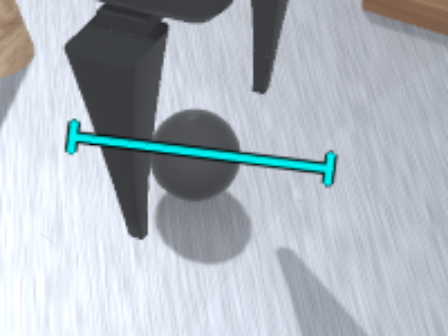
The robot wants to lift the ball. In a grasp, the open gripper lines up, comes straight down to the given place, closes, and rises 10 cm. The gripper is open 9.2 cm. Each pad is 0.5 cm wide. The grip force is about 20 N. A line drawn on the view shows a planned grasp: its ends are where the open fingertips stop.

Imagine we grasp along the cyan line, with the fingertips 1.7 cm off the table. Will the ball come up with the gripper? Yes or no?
Yes
